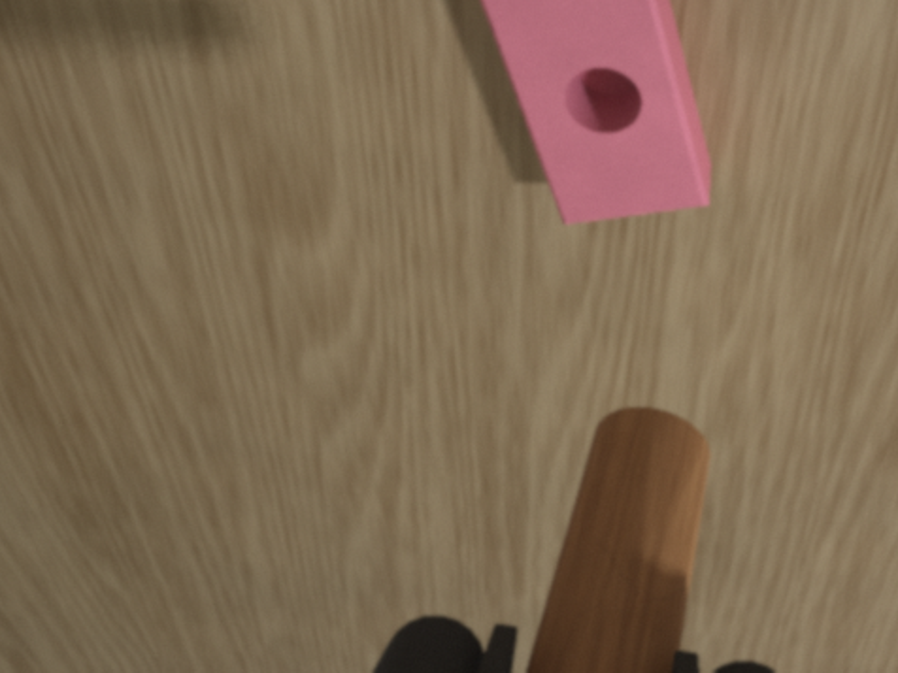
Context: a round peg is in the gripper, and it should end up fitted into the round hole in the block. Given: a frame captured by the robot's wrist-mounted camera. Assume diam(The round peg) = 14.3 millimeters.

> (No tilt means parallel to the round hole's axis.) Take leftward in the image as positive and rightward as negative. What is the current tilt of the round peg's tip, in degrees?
-6.0°
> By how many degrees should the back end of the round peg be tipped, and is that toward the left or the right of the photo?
6.0°, toward the right.
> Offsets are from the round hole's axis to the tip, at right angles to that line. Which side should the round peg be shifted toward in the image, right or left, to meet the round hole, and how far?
Left, 16.0 mm
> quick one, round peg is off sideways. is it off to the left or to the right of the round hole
to the right
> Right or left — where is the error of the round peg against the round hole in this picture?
Right
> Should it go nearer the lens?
No
